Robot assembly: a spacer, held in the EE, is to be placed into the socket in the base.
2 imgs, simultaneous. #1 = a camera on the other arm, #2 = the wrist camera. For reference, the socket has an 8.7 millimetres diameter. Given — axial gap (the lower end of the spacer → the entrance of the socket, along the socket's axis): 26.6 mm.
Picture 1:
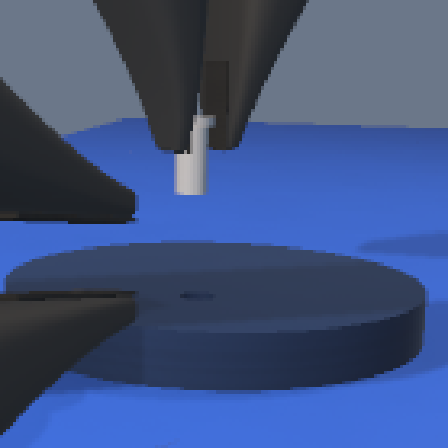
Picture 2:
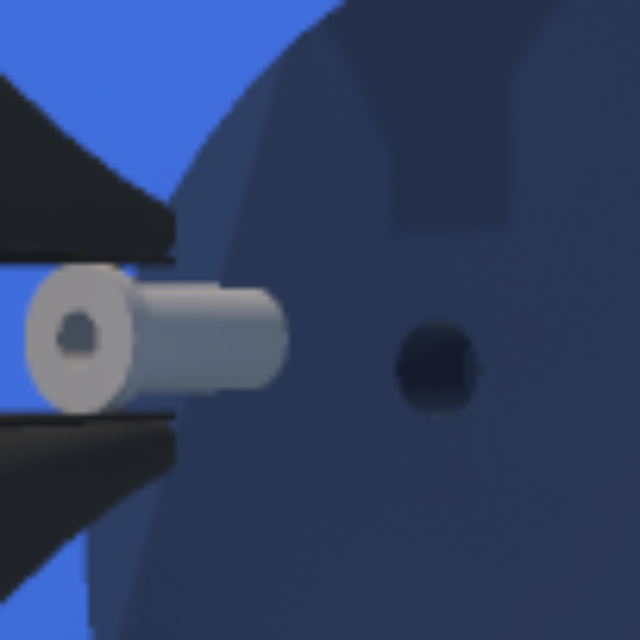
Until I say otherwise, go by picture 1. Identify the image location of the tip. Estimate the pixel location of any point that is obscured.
(191, 193)
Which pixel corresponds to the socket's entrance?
(197, 296)
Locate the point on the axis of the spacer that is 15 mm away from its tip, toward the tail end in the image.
(192, 132)
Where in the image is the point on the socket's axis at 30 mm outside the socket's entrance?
(200, 178)
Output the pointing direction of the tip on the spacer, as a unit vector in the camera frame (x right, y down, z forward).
[-0.03, 0.98, 0.19]
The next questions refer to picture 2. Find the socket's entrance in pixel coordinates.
(436, 369)
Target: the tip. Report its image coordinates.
(247, 338)
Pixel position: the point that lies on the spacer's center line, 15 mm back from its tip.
(113, 338)
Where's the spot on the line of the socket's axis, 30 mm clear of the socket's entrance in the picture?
(216, 374)
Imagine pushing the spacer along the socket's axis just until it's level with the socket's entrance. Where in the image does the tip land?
(438, 338)
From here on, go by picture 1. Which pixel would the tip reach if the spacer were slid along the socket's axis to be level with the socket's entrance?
(188, 297)
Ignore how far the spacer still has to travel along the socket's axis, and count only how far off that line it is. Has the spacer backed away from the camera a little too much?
No
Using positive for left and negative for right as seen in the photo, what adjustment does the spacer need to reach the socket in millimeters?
-2 mm
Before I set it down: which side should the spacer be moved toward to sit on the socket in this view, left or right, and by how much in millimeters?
Right, 2 millimeters
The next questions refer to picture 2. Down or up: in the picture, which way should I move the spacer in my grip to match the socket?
down
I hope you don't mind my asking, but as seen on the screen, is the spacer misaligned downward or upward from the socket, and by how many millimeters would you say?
Upward, 3 mm
